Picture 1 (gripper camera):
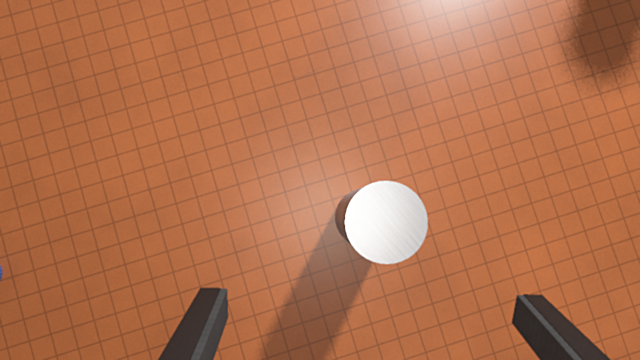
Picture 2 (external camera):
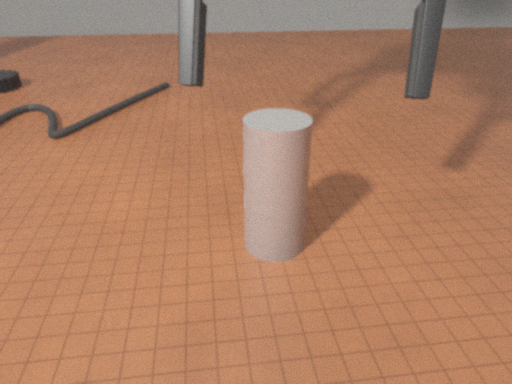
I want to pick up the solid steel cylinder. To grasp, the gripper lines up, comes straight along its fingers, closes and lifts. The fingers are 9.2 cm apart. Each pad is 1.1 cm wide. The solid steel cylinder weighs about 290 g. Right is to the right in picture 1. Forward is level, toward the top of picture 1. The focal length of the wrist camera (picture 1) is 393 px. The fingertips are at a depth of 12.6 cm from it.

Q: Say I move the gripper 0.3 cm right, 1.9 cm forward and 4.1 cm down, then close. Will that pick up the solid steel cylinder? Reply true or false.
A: true

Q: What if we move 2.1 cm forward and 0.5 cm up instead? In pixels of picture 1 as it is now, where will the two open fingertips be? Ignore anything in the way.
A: (225, 236) and (519, 243)

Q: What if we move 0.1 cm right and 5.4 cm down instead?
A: (256, 273) and (456, 278)

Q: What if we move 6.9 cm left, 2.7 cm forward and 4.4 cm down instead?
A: (91, 213) and (304, 219)
